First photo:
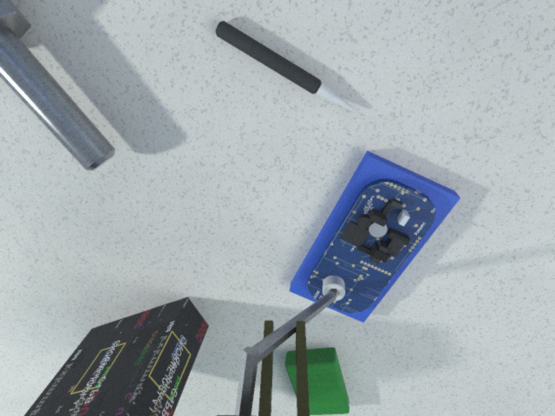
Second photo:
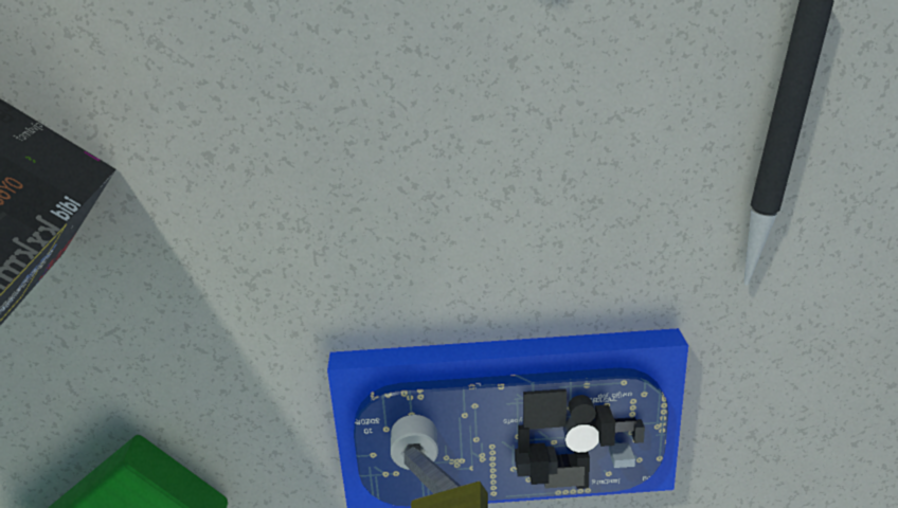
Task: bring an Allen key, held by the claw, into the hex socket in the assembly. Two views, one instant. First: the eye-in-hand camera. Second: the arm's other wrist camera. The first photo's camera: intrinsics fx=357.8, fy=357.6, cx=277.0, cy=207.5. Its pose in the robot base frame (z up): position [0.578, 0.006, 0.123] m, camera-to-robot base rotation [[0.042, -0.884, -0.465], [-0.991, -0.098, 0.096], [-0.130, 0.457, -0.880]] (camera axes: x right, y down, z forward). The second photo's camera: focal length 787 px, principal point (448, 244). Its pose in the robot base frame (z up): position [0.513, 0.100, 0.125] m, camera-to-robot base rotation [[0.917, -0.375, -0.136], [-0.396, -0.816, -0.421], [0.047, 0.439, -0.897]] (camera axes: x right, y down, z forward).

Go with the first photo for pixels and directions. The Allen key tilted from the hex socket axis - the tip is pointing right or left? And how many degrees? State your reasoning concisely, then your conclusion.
Tip at (332, 295)
50 mm back along its center line: (288, 329)
If it were straight, that would be at (332, 392)
The difference has a component of 43.5 px left
At about 2.9 px/mm, that's 43.5 / 2.9 = 15.0 mm
Its back end leans asin(15.0 / 50) = 17° that way, so its tip points right
Answer: Right, 17°
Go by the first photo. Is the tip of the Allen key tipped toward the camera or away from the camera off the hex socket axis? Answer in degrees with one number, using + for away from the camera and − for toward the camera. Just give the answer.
+27
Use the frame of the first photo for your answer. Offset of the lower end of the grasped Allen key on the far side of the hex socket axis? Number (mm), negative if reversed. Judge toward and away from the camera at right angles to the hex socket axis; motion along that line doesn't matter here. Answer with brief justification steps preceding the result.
The first photo: tip at (332, 295), hex socket at (333, 292)
The second photo: tip at (412, 457), hex socket at (414, 452)
Let g be the gap along the axis, d the offset away from the first photo's camera, and s the offset to the right in the first photo
s ≈ -0.7 mm
In the first photo it looks 1.4 mm out along the axis: 0.65 g + 0.76 d = 1.4
In the second photo it looks -0.4 mm across the axis (right is positive): -0.86 d + 0.51 s = -0.4
Solving: g = 2.1 mm, d = 0.1 mm
Answer: +0.1
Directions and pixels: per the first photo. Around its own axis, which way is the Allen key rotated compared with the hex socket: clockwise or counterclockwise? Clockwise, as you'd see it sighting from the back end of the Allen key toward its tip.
Counterclockwise
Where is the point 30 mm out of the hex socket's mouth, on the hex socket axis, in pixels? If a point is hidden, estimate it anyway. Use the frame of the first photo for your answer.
(334, 342)
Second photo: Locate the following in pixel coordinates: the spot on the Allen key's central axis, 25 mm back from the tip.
(441, 484)
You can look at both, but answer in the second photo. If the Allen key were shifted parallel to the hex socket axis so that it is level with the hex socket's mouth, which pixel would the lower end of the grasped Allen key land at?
(412, 450)
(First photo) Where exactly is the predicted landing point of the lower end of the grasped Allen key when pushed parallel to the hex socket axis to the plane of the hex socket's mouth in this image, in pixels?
(332, 293)
